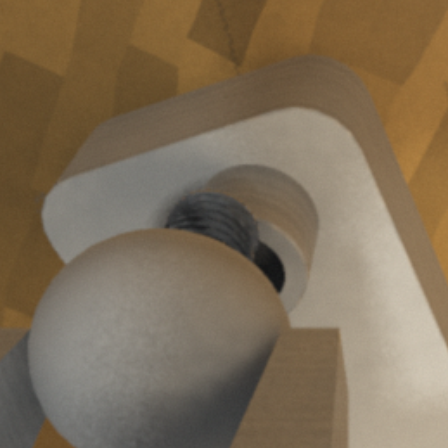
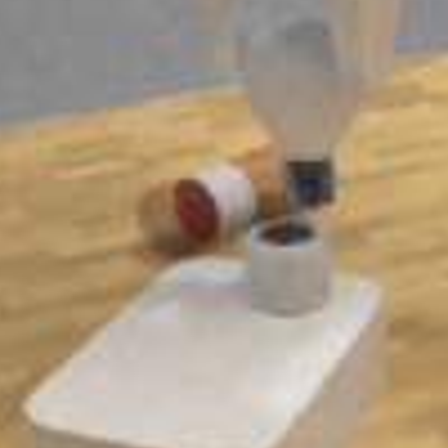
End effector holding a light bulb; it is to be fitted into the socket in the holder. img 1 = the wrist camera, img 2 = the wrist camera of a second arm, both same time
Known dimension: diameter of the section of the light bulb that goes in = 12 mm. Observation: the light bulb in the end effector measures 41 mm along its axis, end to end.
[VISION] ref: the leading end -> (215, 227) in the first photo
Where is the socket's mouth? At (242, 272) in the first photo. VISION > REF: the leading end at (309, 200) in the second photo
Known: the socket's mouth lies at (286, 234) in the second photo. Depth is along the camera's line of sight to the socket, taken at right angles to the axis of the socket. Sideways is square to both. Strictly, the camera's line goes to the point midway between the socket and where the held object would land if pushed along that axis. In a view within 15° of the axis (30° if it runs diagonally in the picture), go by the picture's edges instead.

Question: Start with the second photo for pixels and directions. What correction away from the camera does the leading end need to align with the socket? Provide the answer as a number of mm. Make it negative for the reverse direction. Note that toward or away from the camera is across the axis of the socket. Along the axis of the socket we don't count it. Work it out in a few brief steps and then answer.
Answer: The second photo: leading end at (309, 200), socket at (286, 234)
The first photo: leading end at (215, 227), socket at (242, 272)
Let g be the gap along the axis, d the offset away from the second photo's camera, and s the offset to the right in the second photo
s ≈ 5.4 mm
In the second photo it looks 7.1 mm out along the axis: 0.92 g + 0.4 d = 7.1
In the first photo it looks -5.0 mm across the axis (right is positive): -0.89 d + 0.45 s = -5.0
Solving: g = 4.1 mm, d = 8.3 mm
Answer: -8.3
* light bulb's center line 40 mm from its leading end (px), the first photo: (139, 428)
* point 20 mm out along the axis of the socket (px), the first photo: (215, 357)
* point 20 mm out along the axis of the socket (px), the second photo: (282, 147)
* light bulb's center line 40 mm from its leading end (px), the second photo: (302, 25)
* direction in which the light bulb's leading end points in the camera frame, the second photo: [0.07, 0.93, 0.36]
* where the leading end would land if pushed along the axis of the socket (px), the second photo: (310, 218)
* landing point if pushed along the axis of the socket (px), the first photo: (221, 212)

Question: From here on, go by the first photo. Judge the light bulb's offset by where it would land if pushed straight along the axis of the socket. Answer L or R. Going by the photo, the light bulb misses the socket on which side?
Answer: L

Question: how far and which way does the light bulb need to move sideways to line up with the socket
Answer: 5.2 mm right
